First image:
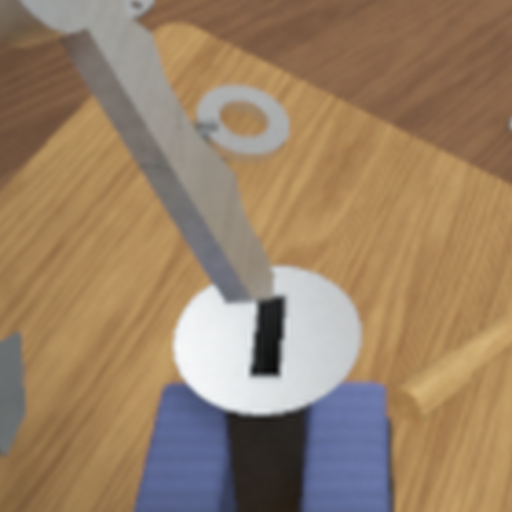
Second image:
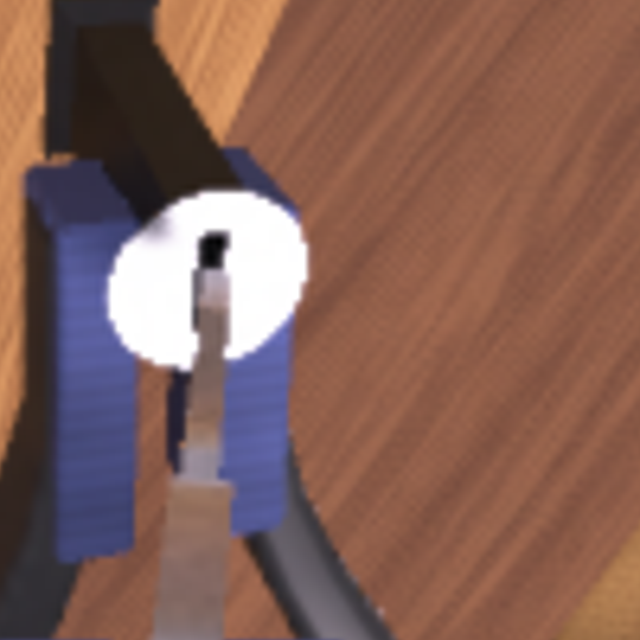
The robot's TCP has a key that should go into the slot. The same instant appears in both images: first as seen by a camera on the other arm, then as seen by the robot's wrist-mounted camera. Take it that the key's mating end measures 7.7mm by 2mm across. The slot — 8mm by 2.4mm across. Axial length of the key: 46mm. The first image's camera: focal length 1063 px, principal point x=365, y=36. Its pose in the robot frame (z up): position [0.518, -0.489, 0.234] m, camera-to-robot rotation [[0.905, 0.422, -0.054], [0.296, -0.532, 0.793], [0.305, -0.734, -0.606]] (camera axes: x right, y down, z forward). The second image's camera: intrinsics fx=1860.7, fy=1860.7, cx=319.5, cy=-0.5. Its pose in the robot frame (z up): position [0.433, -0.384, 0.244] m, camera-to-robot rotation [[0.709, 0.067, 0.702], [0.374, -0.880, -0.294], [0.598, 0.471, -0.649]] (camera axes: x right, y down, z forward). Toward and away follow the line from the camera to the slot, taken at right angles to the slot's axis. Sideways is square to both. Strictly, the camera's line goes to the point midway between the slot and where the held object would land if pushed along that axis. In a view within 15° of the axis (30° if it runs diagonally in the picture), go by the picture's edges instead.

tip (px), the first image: x=261, y=289
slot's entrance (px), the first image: x=268, y=335
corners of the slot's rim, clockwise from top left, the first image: x=257, y=294, x=288, y=294, x=281, y=379, x=248, y=379
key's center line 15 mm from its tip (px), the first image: x=173, y=140
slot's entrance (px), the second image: x=209, y=281
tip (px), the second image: x=216, y=284
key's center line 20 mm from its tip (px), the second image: x=197, y=483
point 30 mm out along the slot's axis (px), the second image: x=371, y=590
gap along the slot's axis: 3 mm
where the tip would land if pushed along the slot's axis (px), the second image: x=203, y=260
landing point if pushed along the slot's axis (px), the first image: x=263, y=316

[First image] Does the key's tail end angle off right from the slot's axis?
no

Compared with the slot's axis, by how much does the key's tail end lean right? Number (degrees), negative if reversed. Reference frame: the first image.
-20

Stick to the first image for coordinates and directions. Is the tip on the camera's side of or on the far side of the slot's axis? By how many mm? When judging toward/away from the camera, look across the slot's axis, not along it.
2 mm to the far side

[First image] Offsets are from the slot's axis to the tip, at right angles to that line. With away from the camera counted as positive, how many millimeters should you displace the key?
-2 mm

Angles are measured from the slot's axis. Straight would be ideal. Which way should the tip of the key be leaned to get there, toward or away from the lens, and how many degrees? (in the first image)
Away from the lens, 3°

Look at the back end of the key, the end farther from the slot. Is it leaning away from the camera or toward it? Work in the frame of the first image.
Away
